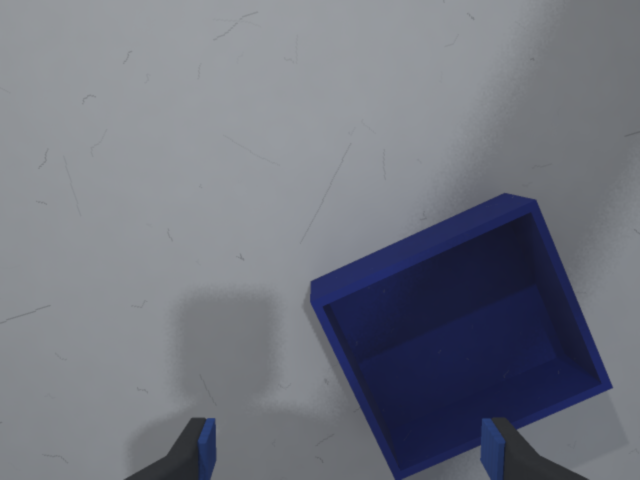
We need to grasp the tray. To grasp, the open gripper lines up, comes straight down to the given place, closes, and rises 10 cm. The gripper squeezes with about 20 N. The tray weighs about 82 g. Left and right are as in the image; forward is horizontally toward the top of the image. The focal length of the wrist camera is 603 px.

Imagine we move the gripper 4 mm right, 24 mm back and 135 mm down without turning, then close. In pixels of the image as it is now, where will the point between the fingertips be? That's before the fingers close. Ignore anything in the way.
(340, 357)

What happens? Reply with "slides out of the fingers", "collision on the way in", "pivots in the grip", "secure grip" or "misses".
secure grip

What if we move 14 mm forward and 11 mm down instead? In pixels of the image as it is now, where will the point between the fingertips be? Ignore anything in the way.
(347, 378)

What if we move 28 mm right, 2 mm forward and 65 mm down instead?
(412, 353)

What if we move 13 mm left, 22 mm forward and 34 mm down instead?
(305, 329)

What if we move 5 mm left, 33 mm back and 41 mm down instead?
(328, 471)

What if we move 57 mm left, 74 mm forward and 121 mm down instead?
(210, 163)

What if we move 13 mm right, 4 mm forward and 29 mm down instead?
(383, 385)
